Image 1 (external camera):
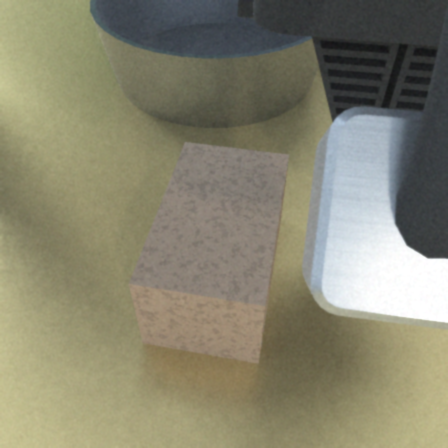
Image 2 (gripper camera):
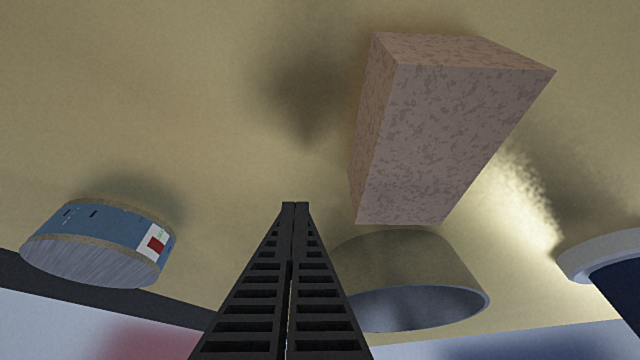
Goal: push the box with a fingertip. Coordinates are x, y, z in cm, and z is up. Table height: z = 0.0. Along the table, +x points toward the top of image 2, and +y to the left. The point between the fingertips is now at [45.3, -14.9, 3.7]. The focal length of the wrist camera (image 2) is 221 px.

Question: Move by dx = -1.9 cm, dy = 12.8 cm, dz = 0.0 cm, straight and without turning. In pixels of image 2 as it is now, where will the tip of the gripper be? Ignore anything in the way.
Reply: [85, 234]

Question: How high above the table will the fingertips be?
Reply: 3.7 cm

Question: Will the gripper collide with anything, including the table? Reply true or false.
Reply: false

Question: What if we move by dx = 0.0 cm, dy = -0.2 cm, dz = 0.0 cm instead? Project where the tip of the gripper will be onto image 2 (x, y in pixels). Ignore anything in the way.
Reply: [300, 213]

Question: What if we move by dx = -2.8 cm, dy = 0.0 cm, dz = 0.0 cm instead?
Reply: [299, 239]

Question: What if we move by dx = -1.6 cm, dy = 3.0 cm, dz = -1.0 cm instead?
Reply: [252, 216]

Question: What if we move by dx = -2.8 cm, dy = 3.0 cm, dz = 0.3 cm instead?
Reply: [252, 243]

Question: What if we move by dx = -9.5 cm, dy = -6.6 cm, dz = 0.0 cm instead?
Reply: [382, 279]

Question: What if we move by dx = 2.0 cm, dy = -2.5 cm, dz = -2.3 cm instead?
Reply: [342, 156]

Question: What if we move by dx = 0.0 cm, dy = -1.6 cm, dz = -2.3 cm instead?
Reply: [325, 182]

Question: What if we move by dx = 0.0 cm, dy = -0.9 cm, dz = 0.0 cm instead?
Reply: [312, 212]
